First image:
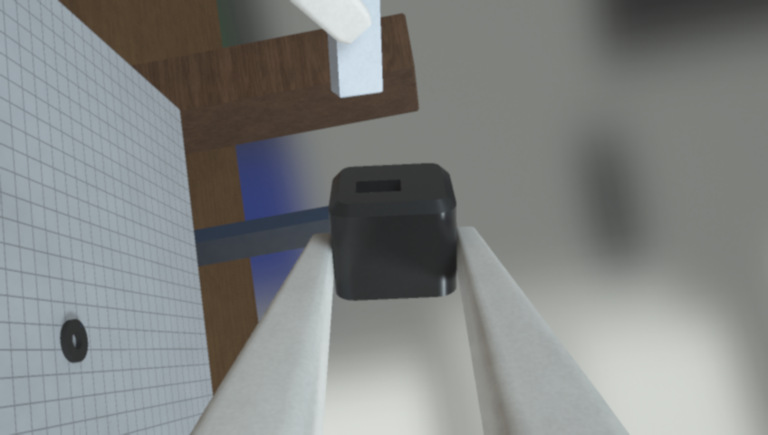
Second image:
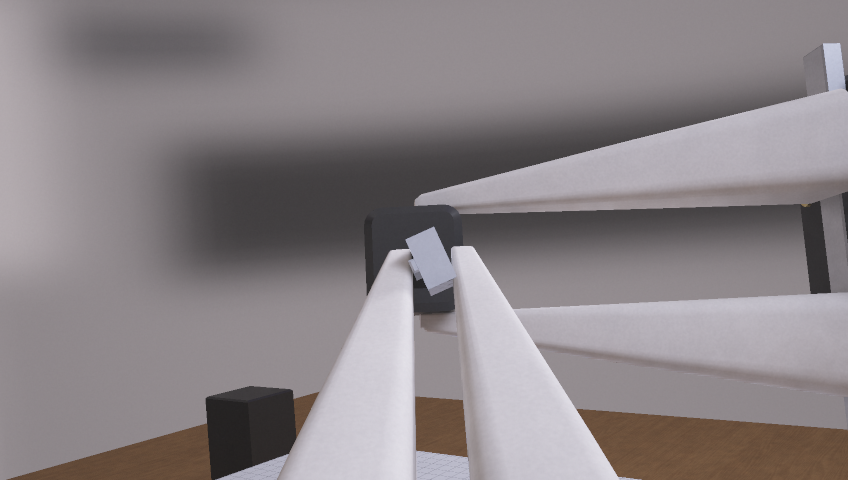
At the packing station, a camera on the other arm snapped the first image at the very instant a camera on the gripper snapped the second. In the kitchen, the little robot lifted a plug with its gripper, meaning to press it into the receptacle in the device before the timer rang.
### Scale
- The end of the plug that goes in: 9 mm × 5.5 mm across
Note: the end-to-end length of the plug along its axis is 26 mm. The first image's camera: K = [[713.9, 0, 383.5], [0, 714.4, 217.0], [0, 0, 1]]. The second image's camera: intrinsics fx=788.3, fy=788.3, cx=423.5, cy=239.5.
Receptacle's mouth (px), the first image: [378, 186]
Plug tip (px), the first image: [356, 92]
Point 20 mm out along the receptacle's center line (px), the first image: [373, 96]
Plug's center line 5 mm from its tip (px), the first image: [355, 67]
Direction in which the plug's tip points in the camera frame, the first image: [0.03, 0.91, 0.42]
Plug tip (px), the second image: [433, 272]
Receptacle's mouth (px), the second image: [422, 268]
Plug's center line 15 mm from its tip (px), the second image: [432, 264]
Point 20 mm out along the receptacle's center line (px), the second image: [420, 259]
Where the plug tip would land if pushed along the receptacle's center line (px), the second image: [434, 280]
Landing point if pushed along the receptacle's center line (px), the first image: [363, 192]
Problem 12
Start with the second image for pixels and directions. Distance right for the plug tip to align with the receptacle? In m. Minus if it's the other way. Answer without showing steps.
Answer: -0.0029
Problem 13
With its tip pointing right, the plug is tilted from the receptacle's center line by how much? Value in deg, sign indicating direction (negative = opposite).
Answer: 1
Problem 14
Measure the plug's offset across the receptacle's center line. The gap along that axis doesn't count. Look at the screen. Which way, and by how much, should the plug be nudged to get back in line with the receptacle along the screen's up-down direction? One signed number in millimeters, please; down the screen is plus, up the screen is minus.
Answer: -3.0 mm
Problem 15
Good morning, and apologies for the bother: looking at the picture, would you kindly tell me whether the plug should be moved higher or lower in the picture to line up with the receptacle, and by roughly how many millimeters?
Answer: Higher, by 3.0 mm
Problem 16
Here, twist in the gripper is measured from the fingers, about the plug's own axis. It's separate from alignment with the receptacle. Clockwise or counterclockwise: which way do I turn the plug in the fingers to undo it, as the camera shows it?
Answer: clockwise
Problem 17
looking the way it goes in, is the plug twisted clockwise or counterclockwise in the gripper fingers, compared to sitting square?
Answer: counterclockwise
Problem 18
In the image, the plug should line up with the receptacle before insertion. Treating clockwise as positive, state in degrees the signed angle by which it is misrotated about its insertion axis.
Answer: -21°
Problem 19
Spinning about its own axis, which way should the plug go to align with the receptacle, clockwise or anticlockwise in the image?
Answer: It should go clockwise.
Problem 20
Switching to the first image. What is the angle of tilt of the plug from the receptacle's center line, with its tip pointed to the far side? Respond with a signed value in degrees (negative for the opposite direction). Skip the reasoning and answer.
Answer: -1
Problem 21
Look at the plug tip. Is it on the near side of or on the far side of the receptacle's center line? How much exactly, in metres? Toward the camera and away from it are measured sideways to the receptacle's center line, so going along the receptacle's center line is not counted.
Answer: 0.0027 m to the near side
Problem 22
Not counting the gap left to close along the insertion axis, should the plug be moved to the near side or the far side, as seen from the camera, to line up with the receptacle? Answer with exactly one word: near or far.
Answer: far
